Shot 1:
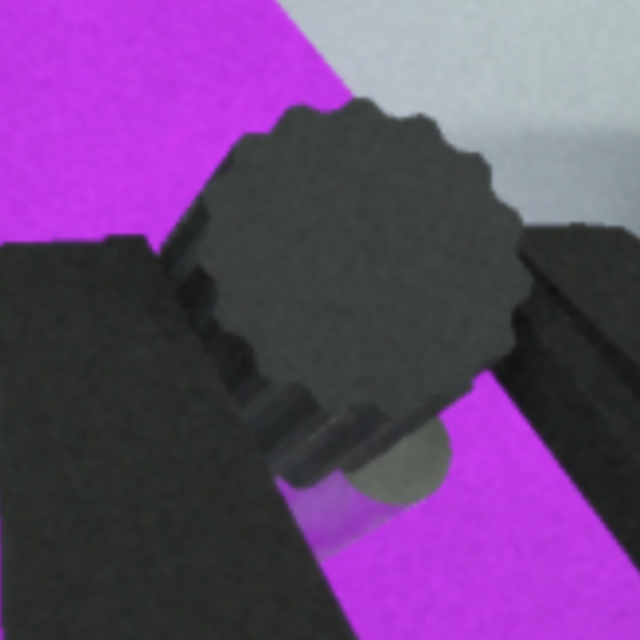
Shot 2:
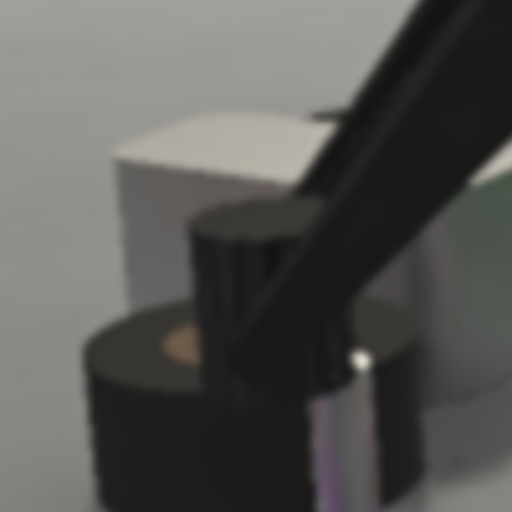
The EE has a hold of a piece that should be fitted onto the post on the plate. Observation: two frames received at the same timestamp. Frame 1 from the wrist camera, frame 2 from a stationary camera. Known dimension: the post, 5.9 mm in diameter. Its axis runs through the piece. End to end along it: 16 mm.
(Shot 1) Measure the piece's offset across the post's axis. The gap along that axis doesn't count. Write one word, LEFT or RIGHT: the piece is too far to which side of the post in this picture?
LEFT
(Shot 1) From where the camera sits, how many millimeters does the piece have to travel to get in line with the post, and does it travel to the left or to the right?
5.5 mm, to the right
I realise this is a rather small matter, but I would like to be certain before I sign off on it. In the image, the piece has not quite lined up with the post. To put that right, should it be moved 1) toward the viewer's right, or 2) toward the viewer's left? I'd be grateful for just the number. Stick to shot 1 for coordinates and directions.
1
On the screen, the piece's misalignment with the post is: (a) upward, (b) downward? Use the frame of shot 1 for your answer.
(a) upward
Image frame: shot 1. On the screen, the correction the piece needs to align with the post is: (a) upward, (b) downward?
(b) downward
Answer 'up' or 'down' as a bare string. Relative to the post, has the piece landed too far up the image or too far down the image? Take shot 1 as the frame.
up
